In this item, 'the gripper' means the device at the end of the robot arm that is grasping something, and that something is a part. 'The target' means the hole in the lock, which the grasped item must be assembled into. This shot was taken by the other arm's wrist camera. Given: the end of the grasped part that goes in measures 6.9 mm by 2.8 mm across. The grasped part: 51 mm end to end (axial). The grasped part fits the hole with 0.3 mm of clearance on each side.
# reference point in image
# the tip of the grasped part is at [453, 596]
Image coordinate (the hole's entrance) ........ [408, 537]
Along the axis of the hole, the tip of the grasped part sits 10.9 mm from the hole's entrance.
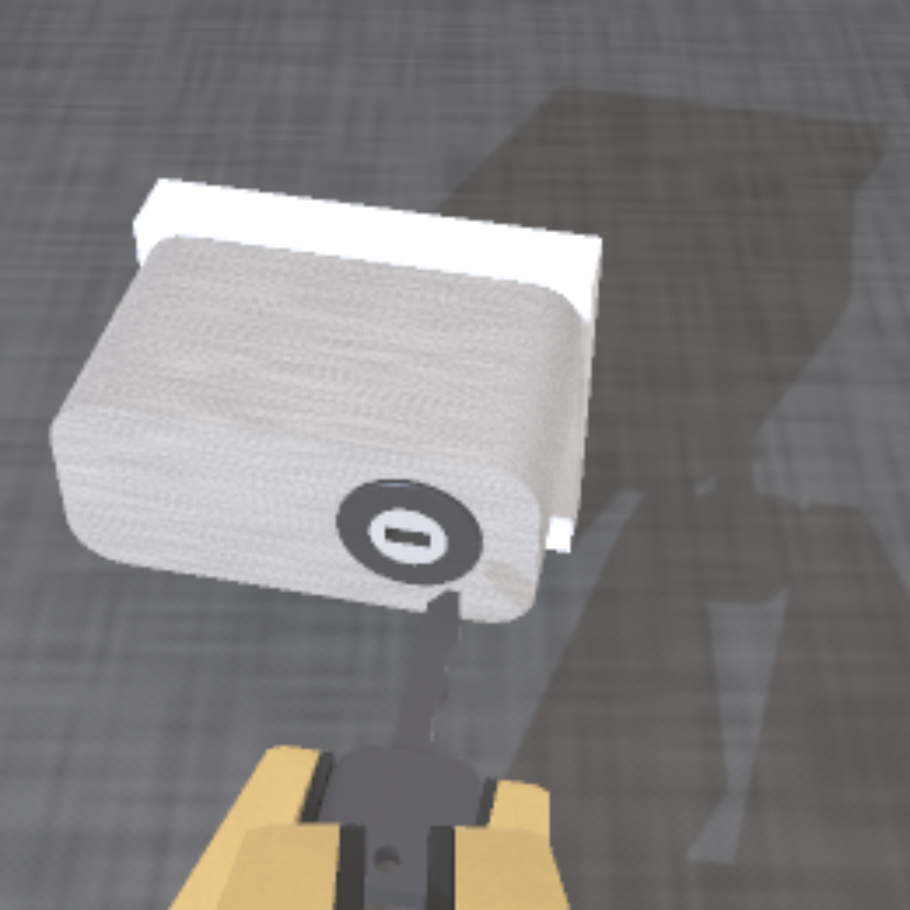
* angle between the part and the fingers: 1°
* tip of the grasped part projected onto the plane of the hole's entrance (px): [466, 544]
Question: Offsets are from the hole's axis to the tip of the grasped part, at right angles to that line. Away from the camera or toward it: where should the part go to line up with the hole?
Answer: Away from it
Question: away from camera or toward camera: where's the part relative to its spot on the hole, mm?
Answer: toward camera, 2 mm
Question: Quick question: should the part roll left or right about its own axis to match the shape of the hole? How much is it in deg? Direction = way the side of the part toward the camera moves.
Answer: Can't tell exactly from this view: somewhere between 2° left and 27° right. A closer look or another angle would help.
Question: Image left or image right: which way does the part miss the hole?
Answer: Image right
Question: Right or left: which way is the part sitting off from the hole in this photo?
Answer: right
